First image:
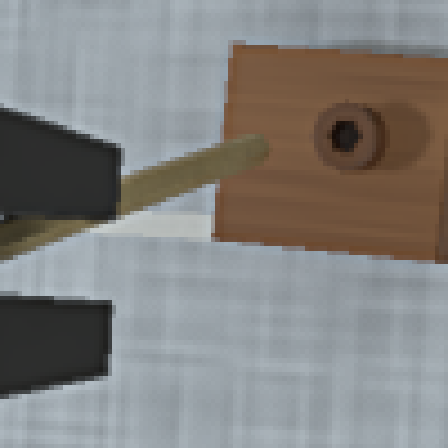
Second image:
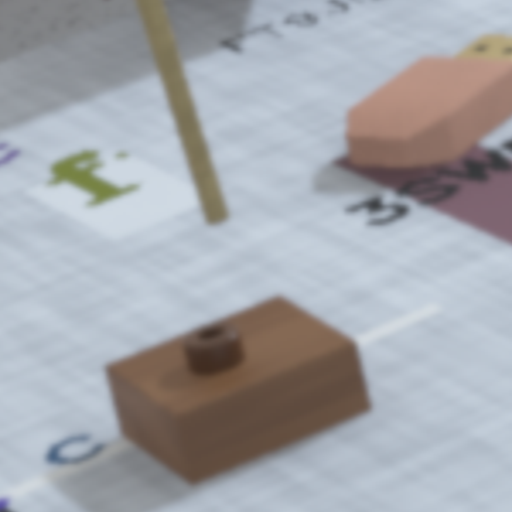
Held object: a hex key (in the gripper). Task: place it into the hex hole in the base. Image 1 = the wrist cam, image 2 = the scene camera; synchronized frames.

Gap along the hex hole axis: 12.7 mm
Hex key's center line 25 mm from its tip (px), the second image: [160, 35]
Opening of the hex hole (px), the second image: [209, 333]

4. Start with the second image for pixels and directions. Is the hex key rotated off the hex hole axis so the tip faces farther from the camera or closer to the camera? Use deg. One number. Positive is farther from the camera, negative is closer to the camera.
-9

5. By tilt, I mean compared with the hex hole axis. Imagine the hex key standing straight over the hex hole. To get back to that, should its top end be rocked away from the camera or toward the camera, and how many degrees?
Toward the camera, 9 degrees.
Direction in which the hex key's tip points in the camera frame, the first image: [0.36, -0.14, 0.92]
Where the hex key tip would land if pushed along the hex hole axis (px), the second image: [240, 311]
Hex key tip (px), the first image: [256, 148]
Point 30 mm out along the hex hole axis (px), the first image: [260, 113]

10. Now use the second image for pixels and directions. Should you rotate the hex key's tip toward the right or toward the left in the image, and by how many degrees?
Toward the left, 4°

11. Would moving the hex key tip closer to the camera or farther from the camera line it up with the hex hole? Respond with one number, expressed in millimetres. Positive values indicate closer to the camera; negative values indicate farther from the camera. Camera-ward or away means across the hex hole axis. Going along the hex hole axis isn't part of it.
4.5

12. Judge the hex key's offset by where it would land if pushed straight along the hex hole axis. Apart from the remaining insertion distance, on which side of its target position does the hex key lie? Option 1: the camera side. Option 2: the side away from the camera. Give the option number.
2
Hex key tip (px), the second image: [218, 221]
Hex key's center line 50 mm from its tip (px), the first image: [70, 214]
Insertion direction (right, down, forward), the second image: [0.18, 0.92, 0.34]
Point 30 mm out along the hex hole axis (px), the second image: [157, 116]
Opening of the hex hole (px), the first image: [344, 136]
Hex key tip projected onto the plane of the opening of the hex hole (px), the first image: [291, 156]

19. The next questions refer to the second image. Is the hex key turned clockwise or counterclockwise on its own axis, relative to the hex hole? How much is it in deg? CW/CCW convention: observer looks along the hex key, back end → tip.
Hard to tell from this view: probably between 19° clockwise and 14° counterclockwise. I'd look again from closer, or from another side.
